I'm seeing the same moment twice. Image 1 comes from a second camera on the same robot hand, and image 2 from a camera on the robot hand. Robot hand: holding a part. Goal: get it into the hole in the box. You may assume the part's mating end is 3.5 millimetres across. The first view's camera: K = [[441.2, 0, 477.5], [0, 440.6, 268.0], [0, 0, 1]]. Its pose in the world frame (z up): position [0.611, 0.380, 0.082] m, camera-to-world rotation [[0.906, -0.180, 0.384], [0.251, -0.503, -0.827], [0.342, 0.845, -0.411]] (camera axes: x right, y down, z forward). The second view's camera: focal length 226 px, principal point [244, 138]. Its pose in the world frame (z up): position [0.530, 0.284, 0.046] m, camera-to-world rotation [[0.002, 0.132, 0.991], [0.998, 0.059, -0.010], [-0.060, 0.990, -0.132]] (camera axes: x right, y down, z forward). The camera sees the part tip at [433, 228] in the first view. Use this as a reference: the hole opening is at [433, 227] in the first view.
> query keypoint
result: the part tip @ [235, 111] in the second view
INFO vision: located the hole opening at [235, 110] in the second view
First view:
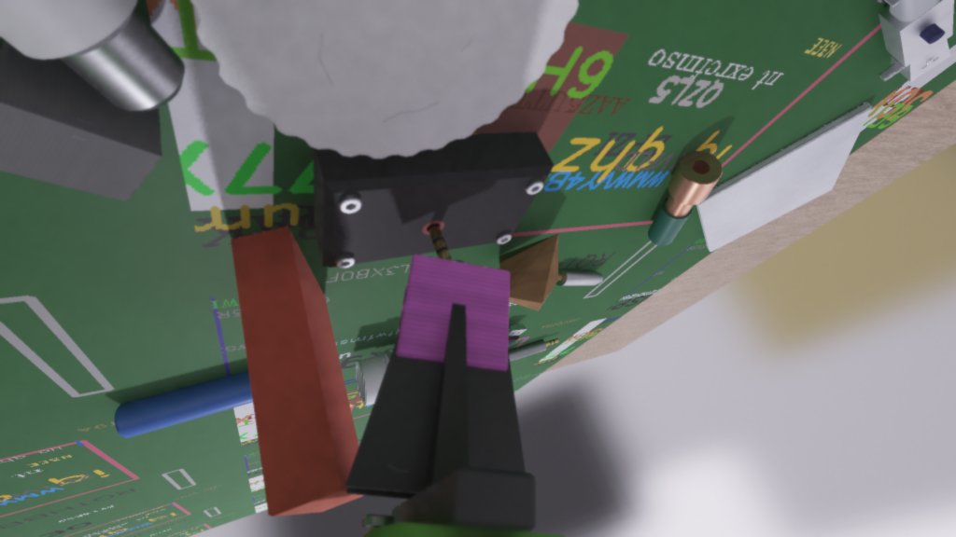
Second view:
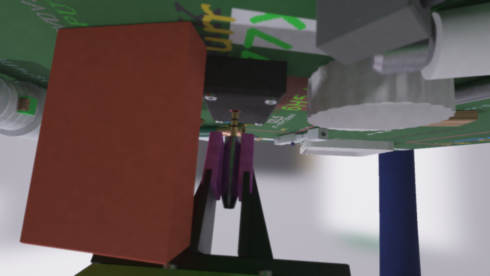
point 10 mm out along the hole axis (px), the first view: [444, 256]
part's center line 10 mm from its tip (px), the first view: [444, 257]
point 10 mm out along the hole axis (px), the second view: [234, 129]
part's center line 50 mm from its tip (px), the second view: [228, 206]
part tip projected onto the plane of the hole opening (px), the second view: [235, 111]
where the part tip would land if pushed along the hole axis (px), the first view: [433, 227]
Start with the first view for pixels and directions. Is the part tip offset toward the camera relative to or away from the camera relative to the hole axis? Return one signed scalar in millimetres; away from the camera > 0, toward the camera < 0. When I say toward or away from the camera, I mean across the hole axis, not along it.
0
